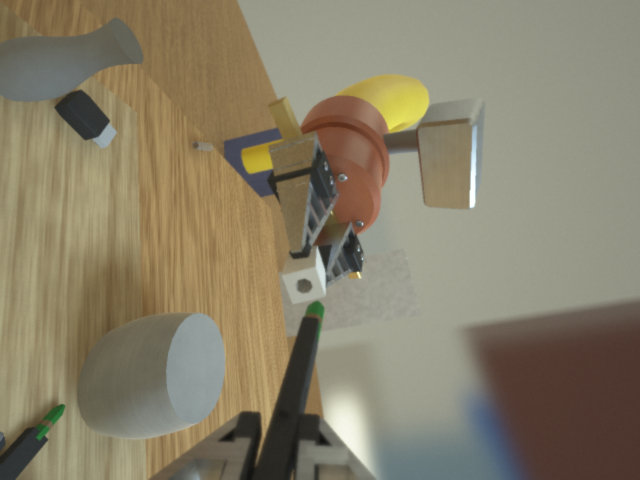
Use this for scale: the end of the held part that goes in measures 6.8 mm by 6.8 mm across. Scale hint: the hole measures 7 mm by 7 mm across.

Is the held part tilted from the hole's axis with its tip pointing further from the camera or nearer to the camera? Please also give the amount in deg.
Nearer, 1°
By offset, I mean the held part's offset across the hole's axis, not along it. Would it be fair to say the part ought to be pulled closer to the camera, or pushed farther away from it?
pulled
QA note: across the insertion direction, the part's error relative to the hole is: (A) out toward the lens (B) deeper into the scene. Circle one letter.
B
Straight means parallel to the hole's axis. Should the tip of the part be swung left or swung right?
It should be swung left.
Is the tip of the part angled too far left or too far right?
Too far right
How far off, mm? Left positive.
-6 mm
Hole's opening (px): (303, 286)
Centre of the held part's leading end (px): (317, 303)
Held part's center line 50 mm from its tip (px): (286, 425)
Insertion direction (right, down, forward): [0.01, -0.37, 0.93]
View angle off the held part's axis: 36°
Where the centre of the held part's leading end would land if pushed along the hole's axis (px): (317, 294)
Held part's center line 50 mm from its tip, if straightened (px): (313, 426)
